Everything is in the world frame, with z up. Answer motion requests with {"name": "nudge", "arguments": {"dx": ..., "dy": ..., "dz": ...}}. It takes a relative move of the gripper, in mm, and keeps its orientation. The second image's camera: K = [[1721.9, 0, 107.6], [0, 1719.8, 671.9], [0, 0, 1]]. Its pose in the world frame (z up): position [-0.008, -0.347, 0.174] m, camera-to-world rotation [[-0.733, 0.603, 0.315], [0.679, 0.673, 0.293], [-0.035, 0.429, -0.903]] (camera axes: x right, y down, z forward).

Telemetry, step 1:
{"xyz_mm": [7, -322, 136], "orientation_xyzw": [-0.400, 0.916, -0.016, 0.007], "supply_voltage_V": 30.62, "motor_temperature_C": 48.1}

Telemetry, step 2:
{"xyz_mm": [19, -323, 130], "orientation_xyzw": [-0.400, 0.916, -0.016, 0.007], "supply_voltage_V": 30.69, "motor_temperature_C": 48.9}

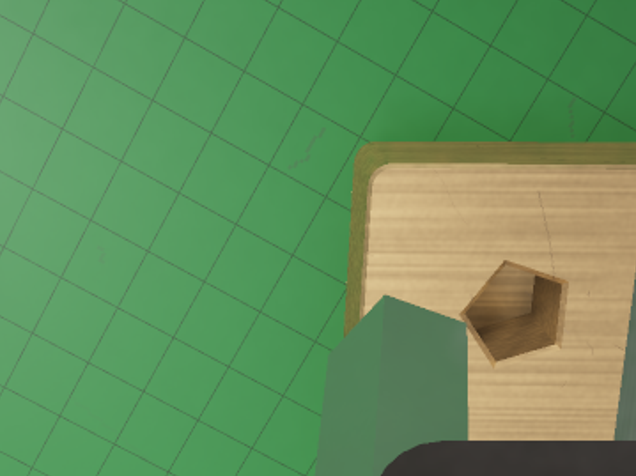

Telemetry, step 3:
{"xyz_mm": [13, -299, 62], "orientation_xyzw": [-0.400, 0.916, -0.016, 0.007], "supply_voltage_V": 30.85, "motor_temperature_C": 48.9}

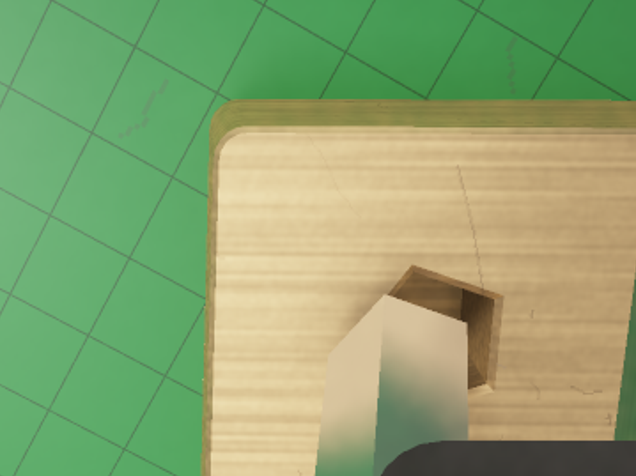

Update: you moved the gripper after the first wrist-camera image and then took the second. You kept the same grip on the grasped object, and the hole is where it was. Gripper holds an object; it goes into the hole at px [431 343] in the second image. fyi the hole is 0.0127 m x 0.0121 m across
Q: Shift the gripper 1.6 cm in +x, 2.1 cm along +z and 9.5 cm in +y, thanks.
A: {"name": "nudge", "arguments": {"dx": 16, "dy": 95, "dz": 21}}
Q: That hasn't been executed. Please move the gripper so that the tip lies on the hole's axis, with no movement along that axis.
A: {"name": "nudge", "arguments": {"dx": -2, "dy": 3, "dz": 0}}
